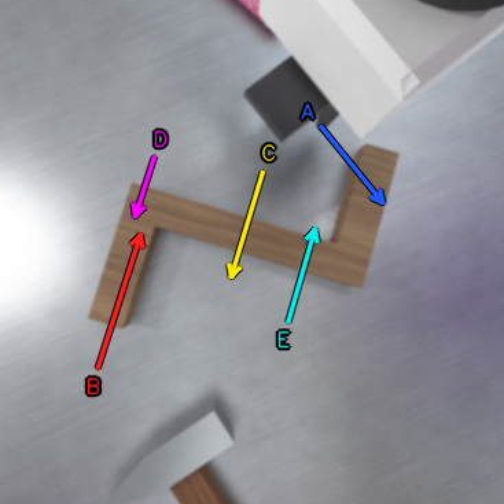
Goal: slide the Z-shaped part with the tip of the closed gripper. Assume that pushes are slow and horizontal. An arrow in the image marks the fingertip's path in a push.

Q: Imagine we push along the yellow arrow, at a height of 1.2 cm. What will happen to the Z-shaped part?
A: It slides along with almost no turn.
